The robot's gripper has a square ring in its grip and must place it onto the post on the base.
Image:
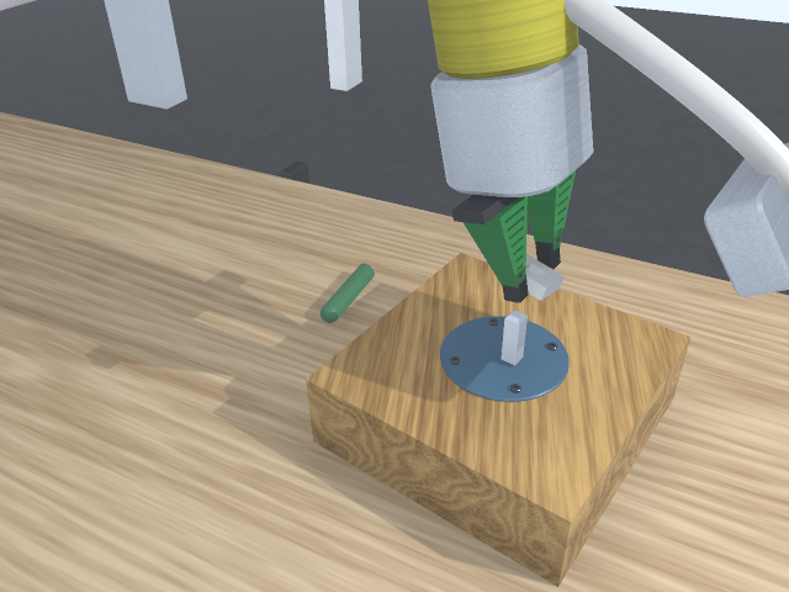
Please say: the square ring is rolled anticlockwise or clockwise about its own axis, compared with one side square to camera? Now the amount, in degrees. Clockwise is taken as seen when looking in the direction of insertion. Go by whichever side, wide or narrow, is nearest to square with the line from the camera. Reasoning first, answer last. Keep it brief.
Across its lower end, its midline runs from (508, 269) to (549, 295)
Square to the camera, that would run from (506, 271) to (551, 293)
So it's rolled about 15° clockwise
Final answer: 15° clockwise
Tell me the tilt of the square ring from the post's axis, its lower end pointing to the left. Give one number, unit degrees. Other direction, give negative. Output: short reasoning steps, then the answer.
Lower end at (529, 282)
10 mm back along its center line: (537, 266)
If it were straight, that would be at (530, 266)
The difference has a component of 6.3 px to the right
At about 1.95 px/mm, that's 6.3 / 1.95 = 3.2 mm
Its top leans asin(3.2 / 10) = 19° that way, so its lower end points to the left
Final answer: 19
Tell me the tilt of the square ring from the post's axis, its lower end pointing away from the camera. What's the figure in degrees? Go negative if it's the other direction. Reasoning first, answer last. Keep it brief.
Lower end at (529, 282)
10 mm back along its center line: (537, 266)
If it were straight, that would be at (530, 266)
The difference has a component of 1.8 px further from the camera
At about 1.05 px/mm, that's 1.8 / 1.05 = 1.7 mm
Its top leans asin(1.7 / 10) = 10° that way, so its lower end points nearer to the camera
Final answer: -10
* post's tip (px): (516, 314)
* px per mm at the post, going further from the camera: 1.1
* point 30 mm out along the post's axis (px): (520, 268)
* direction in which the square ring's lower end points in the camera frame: [-0.33, 0.82, 0.46]
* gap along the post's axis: 21.9 mm
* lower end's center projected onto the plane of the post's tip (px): (525, 314)
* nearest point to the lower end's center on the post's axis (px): (519, 281)
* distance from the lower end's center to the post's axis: 4.9 mm
